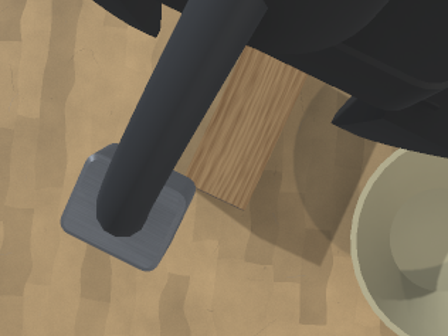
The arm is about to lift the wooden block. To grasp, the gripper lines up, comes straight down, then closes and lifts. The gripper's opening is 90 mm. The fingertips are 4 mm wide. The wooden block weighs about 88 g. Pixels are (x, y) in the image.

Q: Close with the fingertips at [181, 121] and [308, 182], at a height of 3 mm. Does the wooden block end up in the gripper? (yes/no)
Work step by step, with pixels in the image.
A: Way in: clear.
The fingers overlap it by 33 mm from their tips.
Width at the pads: 41 mm
Once gripped, the pads press on it head-on.
Weight: about 88 g
Center of mass: [246, 123], 15 mm horizontally from the middle of where it's gripped
The pads can hold that.
Answer: yes
